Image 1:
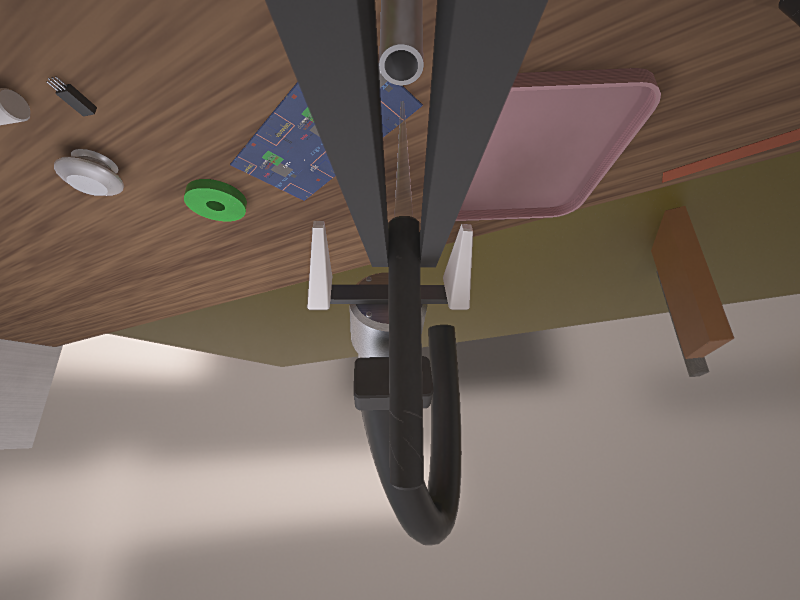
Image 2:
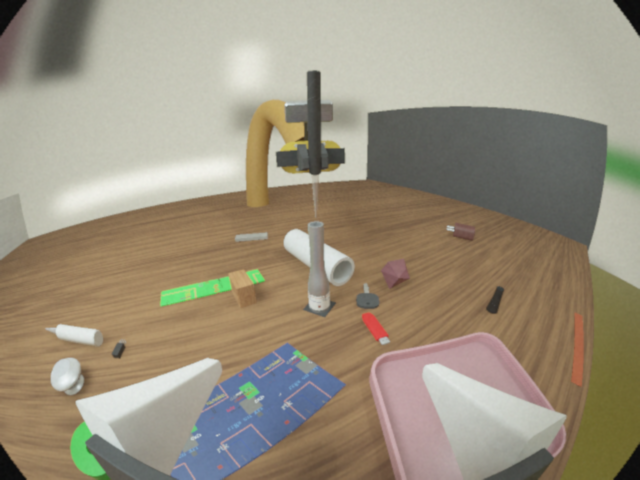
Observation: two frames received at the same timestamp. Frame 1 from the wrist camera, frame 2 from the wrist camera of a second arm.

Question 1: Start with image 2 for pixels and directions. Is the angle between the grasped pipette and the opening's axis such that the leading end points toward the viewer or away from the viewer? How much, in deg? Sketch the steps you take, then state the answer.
If it were straight, the grasped pipette would be seen about 70° from end-on
It's seen about 60° from end-on
Its rear end leans 70 - 60 = 10° toward the viewer, so its leading end points away from the viewer
=> 10° away
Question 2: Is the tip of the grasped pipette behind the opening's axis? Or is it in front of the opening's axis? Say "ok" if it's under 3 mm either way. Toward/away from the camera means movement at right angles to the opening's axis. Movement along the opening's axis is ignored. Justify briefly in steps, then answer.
Image 2: leading end at [316, 218], opening at [315, 224]
Image 1: leading end at [402, 102], opening at [401, 66]
Let g be the gap along the axis, d the offset away from image 2's camera, and s the offset to the right in image 2
s ≈ 0.6 mm
In image 2 it looks 5.4 mm out along the axis: 0.93 g + 0.37 d = 5.4
In image 1 it looks 9.8 mm out along the axis: 0.64 g - 0.77 d + 0.02 s = 9.8
Solving: g = 8.2 mm, d = -5.9 mm
=> in front
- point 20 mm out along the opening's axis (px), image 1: [401, 117]
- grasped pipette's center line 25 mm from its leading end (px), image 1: [403, 175]
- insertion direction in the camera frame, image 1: [0.01, -0.96, 0.29]
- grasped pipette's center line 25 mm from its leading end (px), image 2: [315, 190]
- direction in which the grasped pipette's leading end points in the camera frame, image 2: [0.01, 0.81, 0.58]
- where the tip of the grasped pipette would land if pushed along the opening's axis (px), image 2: [316, 226]
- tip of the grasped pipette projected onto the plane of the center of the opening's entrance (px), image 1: [402, 82]
